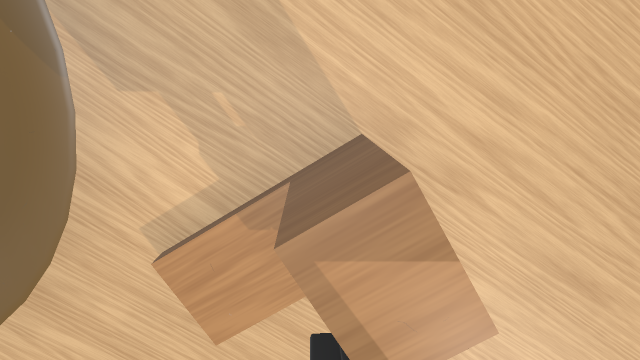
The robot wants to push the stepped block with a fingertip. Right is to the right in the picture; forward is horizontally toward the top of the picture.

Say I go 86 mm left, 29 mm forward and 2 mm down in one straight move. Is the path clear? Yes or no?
Yes
